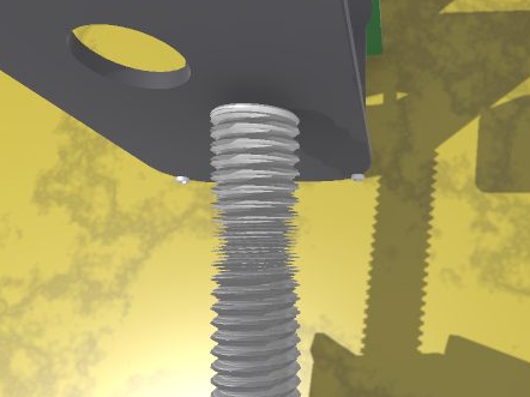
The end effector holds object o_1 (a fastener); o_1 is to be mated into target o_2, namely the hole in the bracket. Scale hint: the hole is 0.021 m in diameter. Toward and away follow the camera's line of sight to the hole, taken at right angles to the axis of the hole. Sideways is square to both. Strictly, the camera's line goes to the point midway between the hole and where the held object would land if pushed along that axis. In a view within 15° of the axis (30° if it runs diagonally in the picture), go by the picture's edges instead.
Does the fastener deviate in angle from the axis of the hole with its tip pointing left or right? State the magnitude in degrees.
Left, 5 degrees
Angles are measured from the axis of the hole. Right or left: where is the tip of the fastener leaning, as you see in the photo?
left
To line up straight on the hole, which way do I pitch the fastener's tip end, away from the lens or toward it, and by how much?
Away from the lens, 10°
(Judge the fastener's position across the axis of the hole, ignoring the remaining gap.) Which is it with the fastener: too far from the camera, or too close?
Too far from the camera, 5.8 mm.
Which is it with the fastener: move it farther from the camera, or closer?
Move it closer to the camera, 5.8 mm.
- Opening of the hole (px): [132, 60]
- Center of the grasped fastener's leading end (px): [255, 115]
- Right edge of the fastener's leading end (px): [295, 119]
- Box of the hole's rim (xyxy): [66, 24, 190, 88]
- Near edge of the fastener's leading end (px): [262, 104]
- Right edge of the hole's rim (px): [190, 72]
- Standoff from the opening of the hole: 3.8 mm
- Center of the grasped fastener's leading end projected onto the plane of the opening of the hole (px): [256, 100]
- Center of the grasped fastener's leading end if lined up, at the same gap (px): [130, 78]
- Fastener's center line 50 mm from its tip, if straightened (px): [243, 341]
